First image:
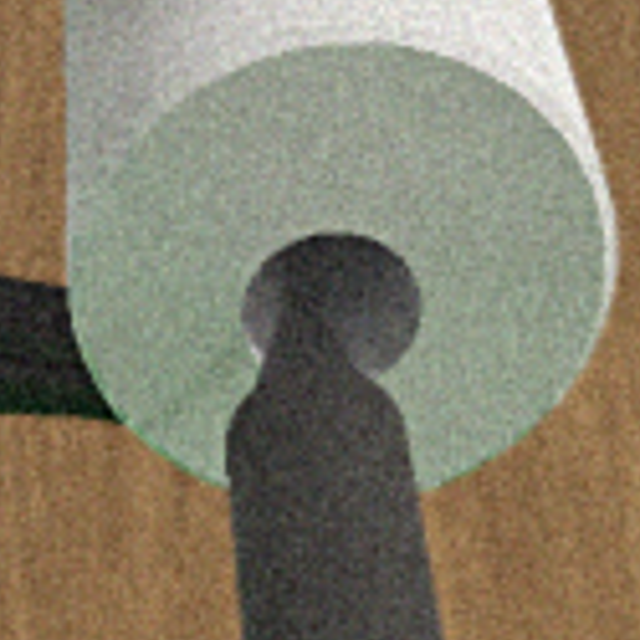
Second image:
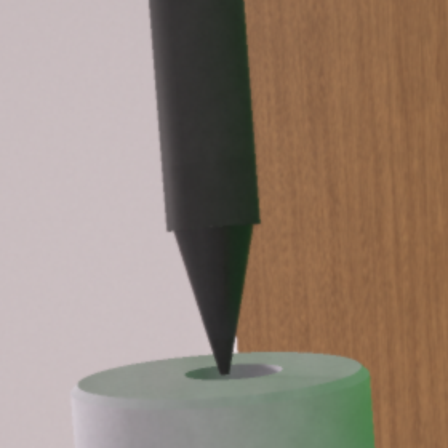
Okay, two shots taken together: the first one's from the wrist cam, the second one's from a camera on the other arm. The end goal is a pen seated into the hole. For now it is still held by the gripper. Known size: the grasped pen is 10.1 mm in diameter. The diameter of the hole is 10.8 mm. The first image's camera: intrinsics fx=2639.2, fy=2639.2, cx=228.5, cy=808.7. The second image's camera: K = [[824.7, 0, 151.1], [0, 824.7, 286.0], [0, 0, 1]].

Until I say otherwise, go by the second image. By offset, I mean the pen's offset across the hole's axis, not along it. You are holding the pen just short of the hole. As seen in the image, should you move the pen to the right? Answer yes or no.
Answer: Yes
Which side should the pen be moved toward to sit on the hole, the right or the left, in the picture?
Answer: right
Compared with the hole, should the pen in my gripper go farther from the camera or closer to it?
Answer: It should go farther from the camera.
